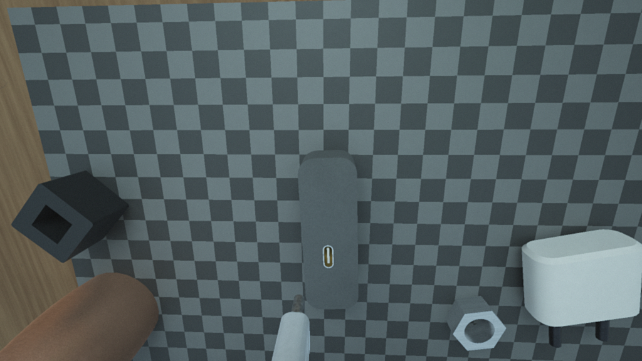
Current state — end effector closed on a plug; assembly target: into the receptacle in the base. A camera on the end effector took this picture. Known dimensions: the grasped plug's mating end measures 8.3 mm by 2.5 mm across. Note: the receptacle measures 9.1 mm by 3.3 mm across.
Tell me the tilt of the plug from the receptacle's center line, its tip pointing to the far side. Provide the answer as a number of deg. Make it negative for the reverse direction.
-2
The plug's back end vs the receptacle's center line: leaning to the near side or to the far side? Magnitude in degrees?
far side, 2°
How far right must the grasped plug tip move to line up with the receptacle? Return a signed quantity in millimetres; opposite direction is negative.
6.9
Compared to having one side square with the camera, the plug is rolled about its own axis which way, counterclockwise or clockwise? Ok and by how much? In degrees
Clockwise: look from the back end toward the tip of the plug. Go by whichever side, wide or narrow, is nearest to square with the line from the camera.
counterclockwise, 9°
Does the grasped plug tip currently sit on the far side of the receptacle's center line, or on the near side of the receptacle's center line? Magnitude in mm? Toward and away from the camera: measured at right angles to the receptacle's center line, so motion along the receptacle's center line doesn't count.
near side, 10.5 mm
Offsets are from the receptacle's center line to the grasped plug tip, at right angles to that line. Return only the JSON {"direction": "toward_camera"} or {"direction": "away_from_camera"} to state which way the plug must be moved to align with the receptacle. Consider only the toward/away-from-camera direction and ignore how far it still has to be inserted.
{"direction": "away_from_camera"}
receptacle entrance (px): (328, 256)
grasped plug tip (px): (299, 308)
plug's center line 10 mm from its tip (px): (294, 342)
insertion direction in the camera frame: [0.05, -0.27, 0.96]
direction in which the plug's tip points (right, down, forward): [0.05, -0.31, 0.95]
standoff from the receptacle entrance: 43.5 mm
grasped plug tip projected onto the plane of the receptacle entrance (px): (312, 230)
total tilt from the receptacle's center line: 2°
